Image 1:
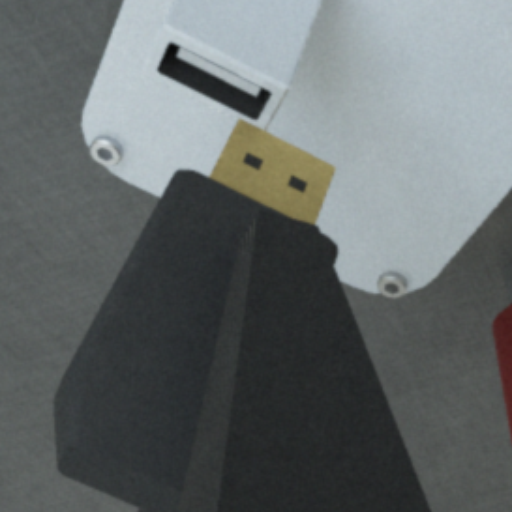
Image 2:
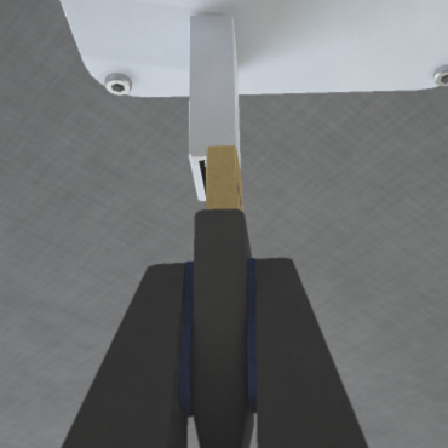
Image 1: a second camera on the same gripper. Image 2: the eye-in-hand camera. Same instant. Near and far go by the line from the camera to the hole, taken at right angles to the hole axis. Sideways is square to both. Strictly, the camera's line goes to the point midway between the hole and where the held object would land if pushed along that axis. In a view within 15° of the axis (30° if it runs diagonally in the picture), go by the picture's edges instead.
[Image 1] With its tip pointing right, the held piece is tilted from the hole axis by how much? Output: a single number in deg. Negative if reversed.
+3

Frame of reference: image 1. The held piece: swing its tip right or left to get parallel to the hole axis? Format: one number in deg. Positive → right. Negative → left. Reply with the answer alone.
-3

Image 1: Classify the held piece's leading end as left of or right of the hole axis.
right

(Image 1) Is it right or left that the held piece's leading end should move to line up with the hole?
left

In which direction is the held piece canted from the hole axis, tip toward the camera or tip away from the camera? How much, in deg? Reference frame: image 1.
1° away

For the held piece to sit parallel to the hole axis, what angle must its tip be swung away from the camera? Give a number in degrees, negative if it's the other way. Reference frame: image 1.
-1

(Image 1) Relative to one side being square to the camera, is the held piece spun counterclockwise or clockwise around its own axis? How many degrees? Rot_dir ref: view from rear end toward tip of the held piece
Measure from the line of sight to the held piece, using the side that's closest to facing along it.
4° clockwise

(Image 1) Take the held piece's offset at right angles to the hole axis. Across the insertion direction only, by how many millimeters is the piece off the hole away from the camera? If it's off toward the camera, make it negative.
+3 mm
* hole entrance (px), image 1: (214,82)
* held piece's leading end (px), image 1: (281,155)
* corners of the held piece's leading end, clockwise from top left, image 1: (239,116), (337,166), (321,192), (226,144)
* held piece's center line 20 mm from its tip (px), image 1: (228,275)
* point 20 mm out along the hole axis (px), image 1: (160,201)
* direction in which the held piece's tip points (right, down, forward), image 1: [0.19, -0.68, 0.70]
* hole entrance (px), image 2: (216,179)
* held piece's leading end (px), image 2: (225,164)
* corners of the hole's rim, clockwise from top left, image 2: (198,160), (227,159), (232,197), (205,198)
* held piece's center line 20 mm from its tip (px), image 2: (225,283)
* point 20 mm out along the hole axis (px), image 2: (217,286)
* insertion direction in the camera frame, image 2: [-0.06, -0.91, 0.40]
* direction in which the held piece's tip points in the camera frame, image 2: [-0.04, -0.93, 0.35]
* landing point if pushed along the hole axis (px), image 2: (224,146)
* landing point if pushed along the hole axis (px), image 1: (288,135)

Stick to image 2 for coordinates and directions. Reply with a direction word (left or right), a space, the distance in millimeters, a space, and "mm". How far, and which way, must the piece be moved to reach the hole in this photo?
left 1 mm

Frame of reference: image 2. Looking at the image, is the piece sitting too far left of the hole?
No
